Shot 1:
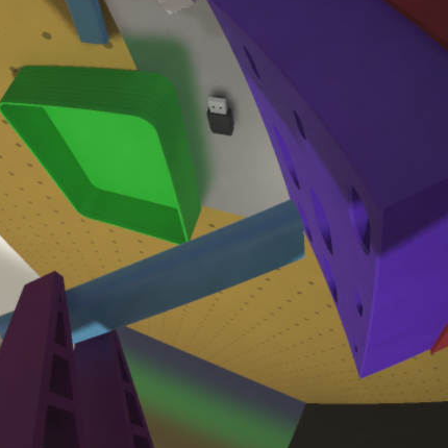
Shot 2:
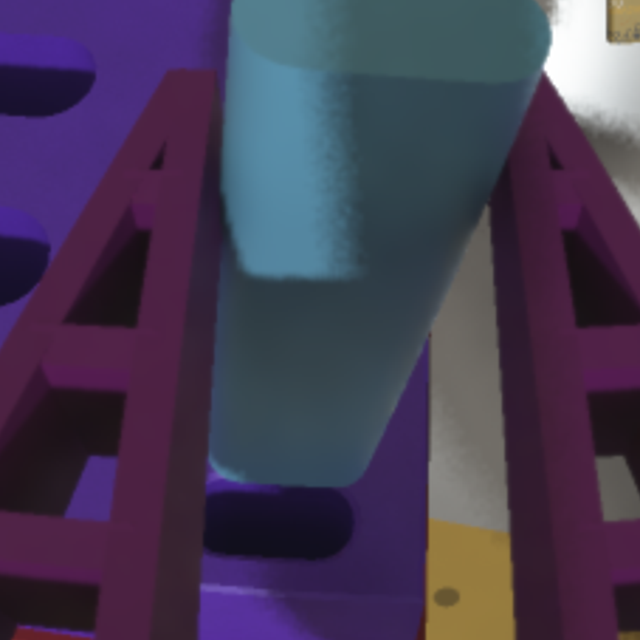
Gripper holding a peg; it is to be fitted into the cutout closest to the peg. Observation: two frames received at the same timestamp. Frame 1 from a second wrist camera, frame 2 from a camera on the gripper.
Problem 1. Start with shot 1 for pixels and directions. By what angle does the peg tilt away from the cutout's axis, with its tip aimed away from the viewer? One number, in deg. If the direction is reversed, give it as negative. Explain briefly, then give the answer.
If it were straight, the peg would be seen about 86° from end-on
It's seen about 78° from end-on
Its tail end leans 86 - 78 = 8° toward the viewer, so its tip points away from the viewer
So: 8
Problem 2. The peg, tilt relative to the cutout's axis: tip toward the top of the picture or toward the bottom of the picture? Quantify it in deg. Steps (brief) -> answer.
Tip at (297, 229)
50 mm back along its center line: (135, 294)
If it were straight, that would be at (142, 295)
The difference has a component of 2.9 px toward the top of the picture
At about 3.39 px/mm, that's 2.9 / 3.39 = 0.9 mm
Its tail end leans asin(0.9 / 50) = 1° that way, so its tip points toward the bottom of the picture
So: 1° down
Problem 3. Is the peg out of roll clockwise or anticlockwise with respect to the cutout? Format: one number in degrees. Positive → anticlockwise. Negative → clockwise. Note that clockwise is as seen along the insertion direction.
3
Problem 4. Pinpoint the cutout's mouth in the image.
(359, 221)
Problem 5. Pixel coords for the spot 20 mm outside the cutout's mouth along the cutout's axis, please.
(297, 248)
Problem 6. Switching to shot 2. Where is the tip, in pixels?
(288, 453)
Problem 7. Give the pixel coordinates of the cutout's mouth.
(270, 516)
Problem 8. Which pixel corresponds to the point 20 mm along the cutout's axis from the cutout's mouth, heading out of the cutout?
(259, 470)
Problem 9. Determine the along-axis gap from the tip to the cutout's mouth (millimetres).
18.1
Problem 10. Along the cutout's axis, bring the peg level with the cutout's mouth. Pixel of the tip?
(294, 496)
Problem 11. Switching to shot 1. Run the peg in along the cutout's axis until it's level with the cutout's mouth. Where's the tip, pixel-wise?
(353, 204)
